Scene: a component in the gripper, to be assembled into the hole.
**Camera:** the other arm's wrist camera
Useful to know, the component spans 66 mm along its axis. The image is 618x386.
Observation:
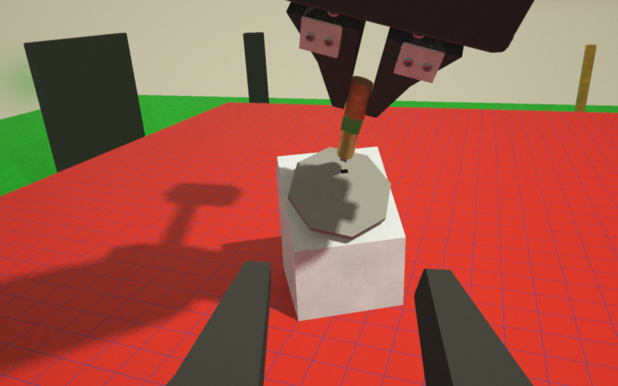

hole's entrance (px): (344,171)
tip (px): (343,160)
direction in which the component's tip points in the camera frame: [-0.08, 0.53, 0.84]
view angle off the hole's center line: 35°
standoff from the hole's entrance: 6.9 mm
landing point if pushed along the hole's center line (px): (342,166)
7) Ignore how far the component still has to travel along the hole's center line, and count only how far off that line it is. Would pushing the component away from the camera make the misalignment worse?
Yes
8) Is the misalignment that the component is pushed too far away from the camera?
Yes
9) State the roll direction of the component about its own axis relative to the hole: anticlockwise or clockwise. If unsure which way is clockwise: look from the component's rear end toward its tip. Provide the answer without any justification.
clockwise
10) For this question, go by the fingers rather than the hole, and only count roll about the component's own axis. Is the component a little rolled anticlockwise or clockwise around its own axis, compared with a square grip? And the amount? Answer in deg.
Hard to tell from this view: somewhere between 37° clockwise and 6° anticlockwise. I'd look again from closer, or from another side.
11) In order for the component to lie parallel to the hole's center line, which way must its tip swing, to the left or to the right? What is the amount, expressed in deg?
0°
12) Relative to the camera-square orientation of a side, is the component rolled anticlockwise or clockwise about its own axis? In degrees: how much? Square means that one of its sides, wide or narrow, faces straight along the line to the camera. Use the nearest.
Unclear from this view: somewhere between 19° clockwise and 24° anticlockwise. A closer look or another angle would help.
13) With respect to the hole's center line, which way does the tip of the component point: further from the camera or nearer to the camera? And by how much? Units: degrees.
nearer, 1°
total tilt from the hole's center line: 1°
